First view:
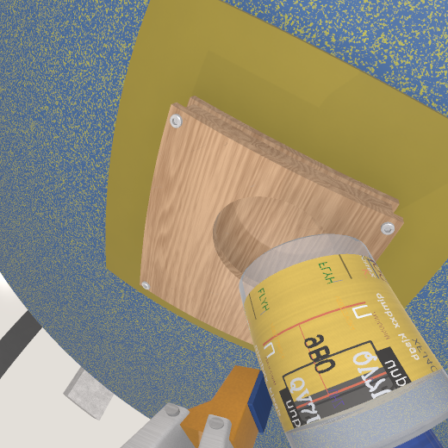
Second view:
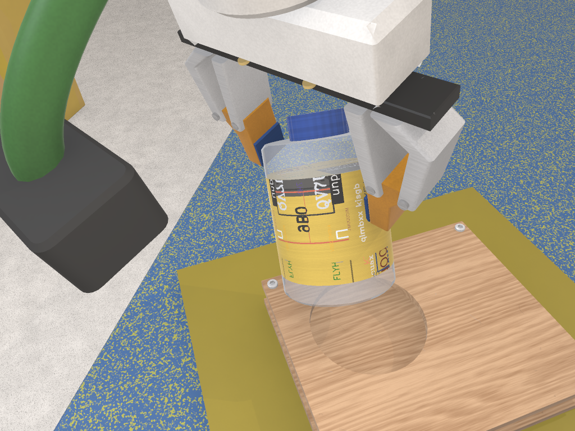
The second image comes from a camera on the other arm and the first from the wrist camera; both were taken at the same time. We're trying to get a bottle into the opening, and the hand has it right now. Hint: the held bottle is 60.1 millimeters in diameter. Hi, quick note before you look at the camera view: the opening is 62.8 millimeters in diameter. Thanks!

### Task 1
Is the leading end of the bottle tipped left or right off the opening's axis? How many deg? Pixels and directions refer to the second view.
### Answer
right, 11°

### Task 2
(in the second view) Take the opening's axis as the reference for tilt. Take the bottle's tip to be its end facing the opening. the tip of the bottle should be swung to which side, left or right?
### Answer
left

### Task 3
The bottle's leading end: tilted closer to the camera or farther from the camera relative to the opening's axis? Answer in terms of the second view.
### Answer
closer

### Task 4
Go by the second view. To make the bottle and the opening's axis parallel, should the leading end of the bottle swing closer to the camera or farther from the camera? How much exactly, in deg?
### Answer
farther, 28°

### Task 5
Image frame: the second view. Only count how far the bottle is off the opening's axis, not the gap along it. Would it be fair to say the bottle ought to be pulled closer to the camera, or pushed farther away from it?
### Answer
pulled

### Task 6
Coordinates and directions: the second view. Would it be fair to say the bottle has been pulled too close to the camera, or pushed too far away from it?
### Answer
pushed

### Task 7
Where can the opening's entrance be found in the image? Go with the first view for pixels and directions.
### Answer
(270, 251)

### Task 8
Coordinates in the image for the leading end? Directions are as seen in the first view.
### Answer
(305, 274)

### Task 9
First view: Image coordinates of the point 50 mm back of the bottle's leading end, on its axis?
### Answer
(350, 375)

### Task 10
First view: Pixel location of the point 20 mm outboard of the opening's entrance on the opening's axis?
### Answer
(260, 278)

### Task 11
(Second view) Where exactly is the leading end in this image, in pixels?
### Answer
(339, 284)

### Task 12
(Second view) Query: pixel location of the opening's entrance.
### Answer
(367, 320)

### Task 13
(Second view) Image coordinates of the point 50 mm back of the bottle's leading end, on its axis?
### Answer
(327, 194)

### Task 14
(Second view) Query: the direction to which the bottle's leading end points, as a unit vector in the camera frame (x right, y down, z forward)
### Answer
[0.15, 0.96, 0.22]

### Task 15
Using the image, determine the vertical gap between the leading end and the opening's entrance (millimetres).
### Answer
15.4 mm

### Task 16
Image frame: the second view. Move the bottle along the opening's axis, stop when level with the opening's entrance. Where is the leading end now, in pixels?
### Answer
(338, 301)

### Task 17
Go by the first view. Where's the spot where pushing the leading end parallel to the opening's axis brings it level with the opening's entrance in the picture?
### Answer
(309, 253)

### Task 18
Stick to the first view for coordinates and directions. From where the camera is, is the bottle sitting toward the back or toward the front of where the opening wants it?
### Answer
front

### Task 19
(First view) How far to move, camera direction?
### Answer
6.8 mm away from the camera.
